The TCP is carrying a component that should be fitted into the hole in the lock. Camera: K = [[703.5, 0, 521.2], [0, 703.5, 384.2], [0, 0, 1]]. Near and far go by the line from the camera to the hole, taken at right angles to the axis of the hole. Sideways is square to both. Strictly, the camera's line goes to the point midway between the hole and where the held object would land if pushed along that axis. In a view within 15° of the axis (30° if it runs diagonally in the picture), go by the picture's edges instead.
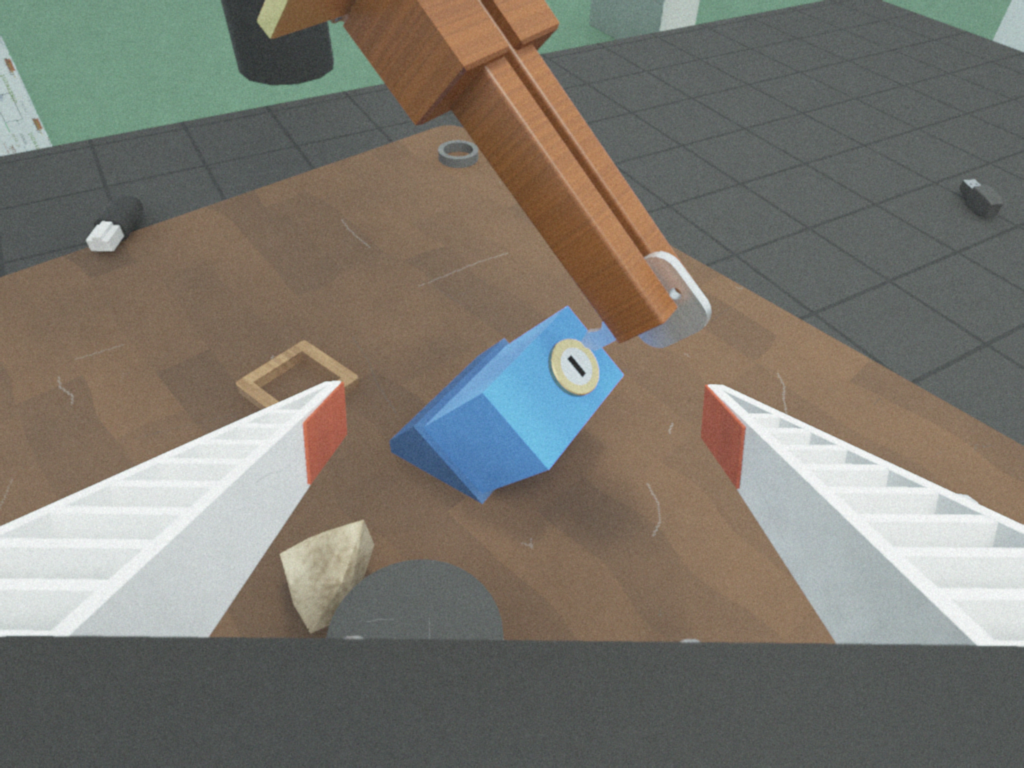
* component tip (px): [584, 342]
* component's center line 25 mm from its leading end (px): [631, 316]
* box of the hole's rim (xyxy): [566, 354, 586, 377]
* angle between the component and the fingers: 88°

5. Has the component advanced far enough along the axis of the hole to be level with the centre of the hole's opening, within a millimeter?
no
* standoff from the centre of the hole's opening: 11.0 mm
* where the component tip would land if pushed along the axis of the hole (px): [565, 353]
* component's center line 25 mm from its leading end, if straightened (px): [632, 315]

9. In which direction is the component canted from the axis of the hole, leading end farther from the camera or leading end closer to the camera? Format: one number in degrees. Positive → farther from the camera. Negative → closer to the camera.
1

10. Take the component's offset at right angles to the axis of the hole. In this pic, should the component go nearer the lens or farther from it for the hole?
Farther

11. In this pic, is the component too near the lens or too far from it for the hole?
Too near

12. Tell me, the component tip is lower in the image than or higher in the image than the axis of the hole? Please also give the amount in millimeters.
6.0 mm higher

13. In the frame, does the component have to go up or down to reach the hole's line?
It has to go down in the frame.
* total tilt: 1°
